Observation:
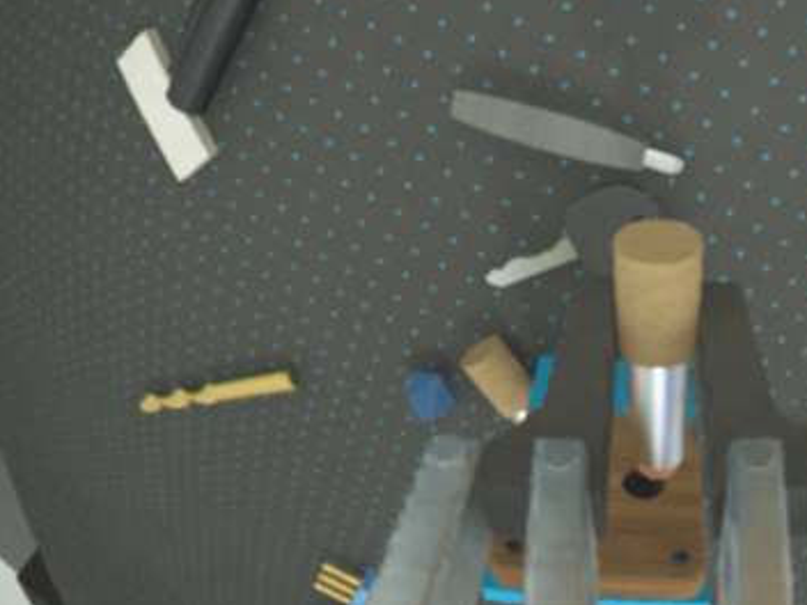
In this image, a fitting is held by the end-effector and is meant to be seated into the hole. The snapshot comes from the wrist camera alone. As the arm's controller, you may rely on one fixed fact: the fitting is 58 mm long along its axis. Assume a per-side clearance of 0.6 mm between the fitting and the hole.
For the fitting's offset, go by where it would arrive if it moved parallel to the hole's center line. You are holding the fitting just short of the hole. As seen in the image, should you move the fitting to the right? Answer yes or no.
No
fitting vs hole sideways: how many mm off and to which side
2.9 mm, right
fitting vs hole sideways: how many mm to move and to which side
2.9 mm, left
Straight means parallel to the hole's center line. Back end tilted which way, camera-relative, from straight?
Toward the camera.
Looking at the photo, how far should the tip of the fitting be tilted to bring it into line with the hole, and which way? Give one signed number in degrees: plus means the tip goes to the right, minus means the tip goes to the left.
-4°
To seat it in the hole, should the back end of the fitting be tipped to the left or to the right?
right
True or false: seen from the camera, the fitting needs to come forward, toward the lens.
False
